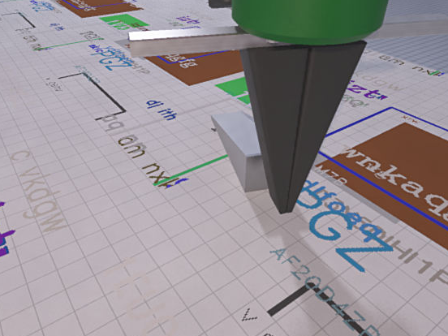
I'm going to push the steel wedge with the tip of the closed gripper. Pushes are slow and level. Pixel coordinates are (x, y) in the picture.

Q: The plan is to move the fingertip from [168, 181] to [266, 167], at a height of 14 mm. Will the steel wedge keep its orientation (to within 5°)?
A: No.
